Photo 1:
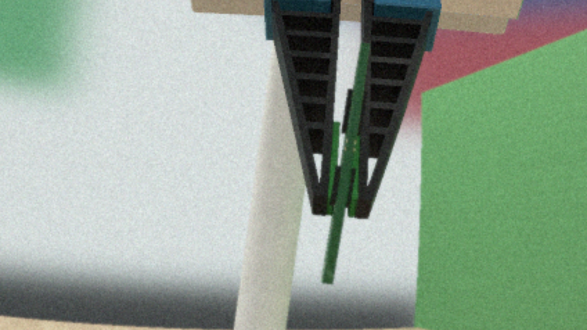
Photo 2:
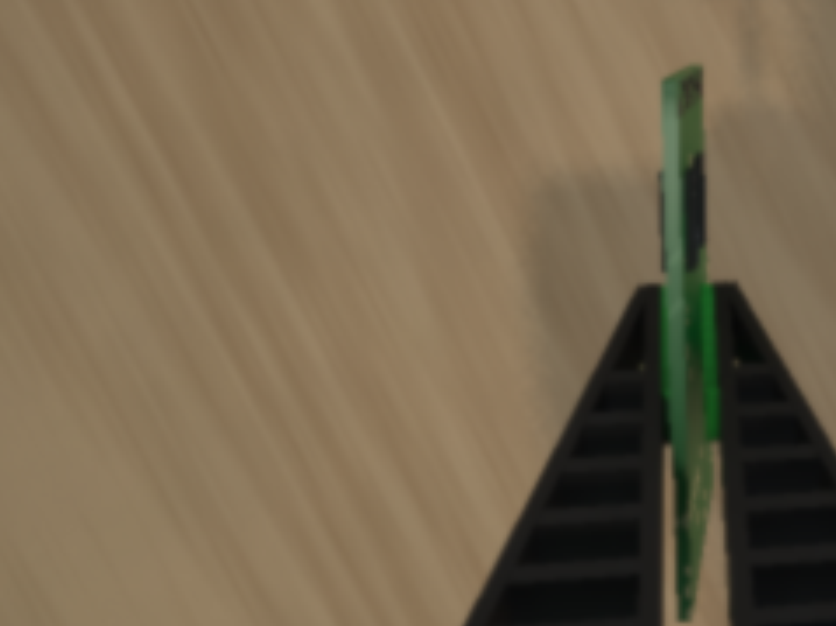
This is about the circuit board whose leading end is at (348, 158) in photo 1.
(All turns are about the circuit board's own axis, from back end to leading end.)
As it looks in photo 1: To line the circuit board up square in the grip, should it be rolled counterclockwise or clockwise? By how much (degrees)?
counterclockwise, 5°
